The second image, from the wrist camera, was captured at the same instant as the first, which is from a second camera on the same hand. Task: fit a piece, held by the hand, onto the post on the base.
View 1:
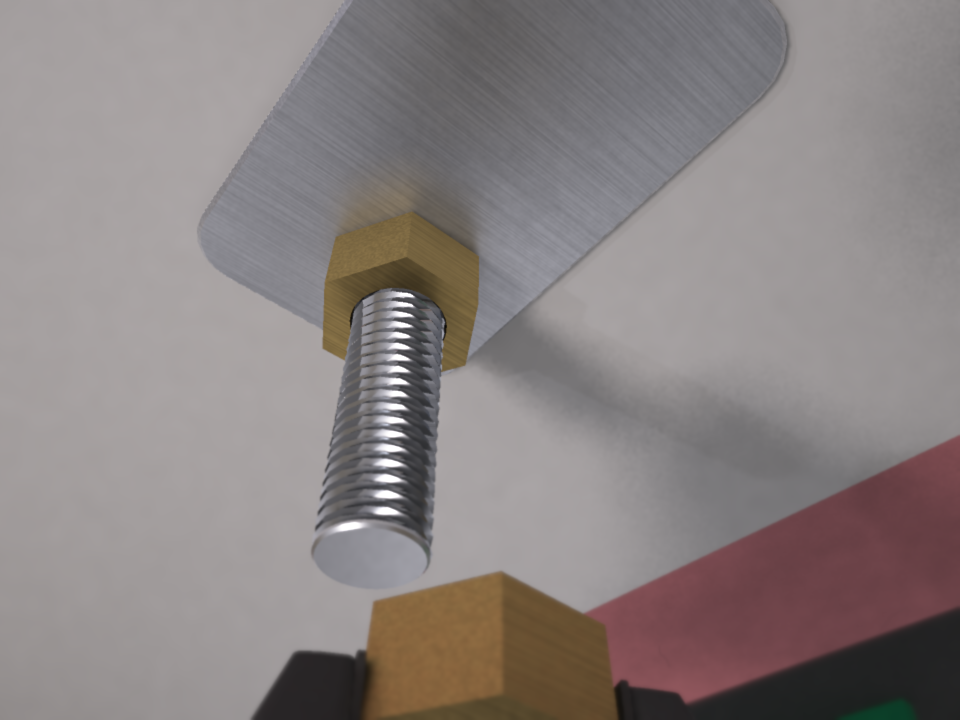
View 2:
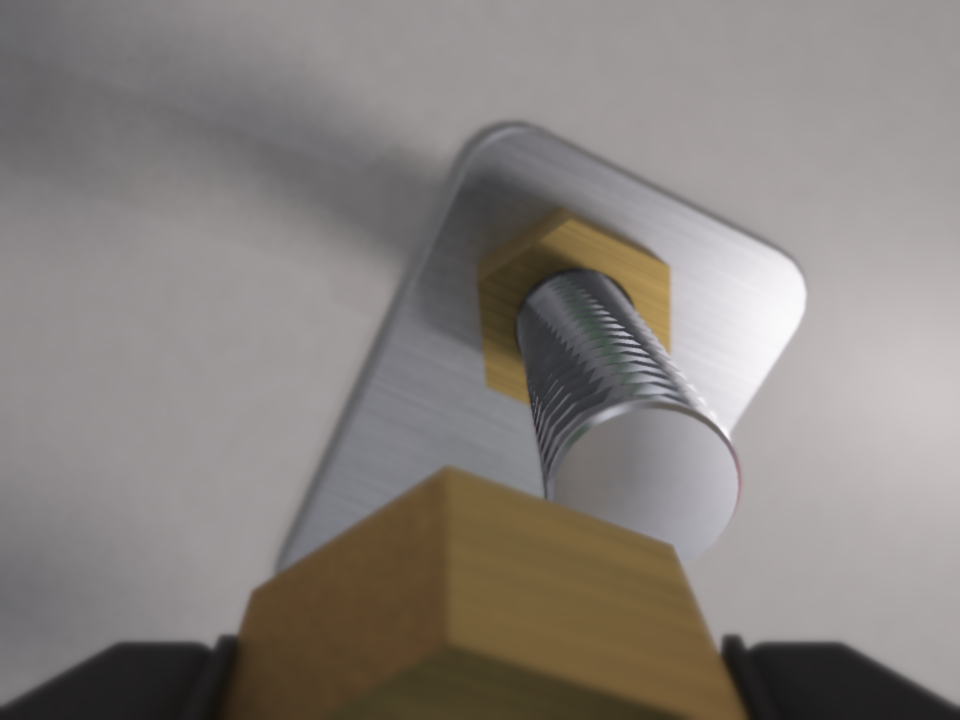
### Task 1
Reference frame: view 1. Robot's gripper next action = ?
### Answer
Swing the piece's back end 6° away from the camera, pivoting on its leading end. Shift the piece 14.0 mm left and 2.5 mm away from the camera. Then guide it straight on.
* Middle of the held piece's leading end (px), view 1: (480, 648)
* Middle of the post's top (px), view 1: (370, 560)
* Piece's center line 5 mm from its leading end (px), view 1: (480, 690)
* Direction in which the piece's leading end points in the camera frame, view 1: [0.02, -0.60, 0.80]
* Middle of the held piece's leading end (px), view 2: (474, 654)
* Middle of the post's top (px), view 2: (645, 494)
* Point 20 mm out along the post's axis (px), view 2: (722, 677)
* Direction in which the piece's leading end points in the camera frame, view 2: [-0.04, -0.42, 0.91]
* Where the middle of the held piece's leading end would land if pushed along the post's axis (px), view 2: (475, 547)
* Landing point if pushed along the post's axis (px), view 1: (480, 554)
